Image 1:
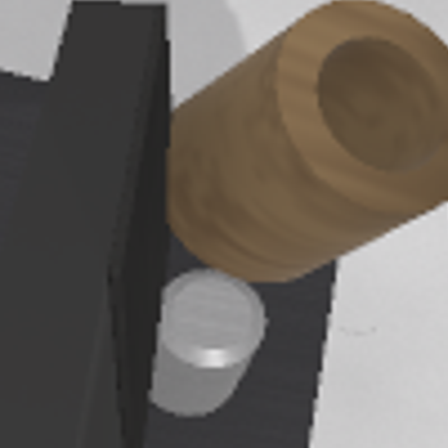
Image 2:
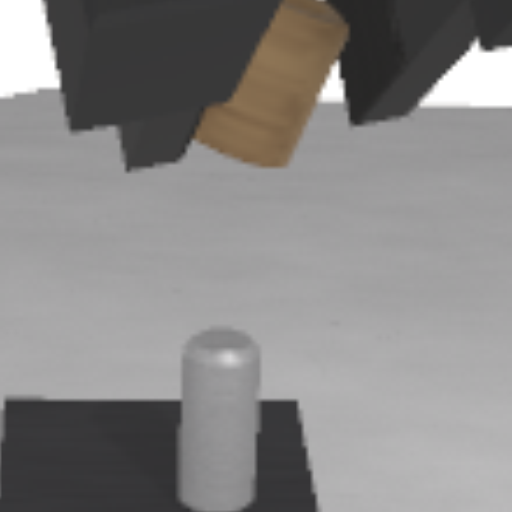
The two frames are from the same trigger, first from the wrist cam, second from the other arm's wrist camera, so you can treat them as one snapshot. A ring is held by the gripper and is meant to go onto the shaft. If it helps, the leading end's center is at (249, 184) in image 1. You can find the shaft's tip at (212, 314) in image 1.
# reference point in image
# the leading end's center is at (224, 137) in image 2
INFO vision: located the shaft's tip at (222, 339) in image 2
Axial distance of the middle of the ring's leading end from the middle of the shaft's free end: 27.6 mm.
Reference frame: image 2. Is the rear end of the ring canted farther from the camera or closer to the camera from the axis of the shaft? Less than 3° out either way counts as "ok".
Farther
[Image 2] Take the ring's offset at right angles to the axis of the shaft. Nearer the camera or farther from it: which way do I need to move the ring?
Nearer the camera.
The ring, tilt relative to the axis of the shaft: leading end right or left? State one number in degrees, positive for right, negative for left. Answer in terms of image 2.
-21
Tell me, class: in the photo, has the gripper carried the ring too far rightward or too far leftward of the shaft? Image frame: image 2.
It has carried it too far leftward.
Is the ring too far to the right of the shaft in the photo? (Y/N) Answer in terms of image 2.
N
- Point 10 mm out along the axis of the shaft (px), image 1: (224, 285)
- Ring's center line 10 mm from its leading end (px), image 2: (255, 68)
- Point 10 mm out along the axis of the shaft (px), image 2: (225, 271)
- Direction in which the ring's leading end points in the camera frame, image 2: [-0.37, 0.84, 0.39]
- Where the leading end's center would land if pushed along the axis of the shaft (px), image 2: (216, 328)
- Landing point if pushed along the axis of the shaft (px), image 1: (212, 280)
